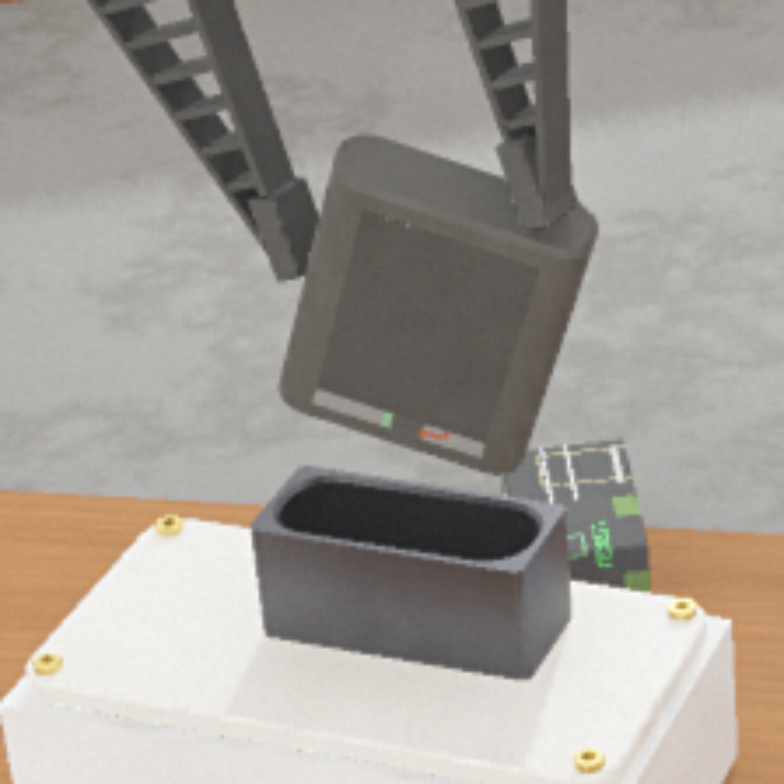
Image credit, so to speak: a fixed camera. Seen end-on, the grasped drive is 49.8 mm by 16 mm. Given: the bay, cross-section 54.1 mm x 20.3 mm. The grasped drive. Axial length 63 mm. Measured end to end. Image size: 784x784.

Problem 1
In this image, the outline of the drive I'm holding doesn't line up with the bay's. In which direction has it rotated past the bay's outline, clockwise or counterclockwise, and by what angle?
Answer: Counterclockwise, 10°.
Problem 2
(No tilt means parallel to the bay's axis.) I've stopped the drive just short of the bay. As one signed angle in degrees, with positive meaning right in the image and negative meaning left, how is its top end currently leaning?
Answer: 15°
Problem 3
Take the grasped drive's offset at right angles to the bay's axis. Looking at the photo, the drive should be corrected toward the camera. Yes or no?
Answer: No
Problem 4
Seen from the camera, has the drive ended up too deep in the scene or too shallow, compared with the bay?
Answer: Too shallow
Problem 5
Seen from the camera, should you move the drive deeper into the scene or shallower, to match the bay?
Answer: Deeper
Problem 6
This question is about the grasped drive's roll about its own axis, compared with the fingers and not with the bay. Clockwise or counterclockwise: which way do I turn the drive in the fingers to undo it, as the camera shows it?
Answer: clockwise
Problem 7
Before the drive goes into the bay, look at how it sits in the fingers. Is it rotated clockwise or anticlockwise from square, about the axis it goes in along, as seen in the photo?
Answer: It's rotated anticlockwise from square.
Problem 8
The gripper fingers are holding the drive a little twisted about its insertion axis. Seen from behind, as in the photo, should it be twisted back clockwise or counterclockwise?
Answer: Clockwise
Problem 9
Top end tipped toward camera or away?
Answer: toward
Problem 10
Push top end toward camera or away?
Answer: away
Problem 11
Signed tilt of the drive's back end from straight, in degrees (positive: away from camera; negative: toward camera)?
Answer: -18°
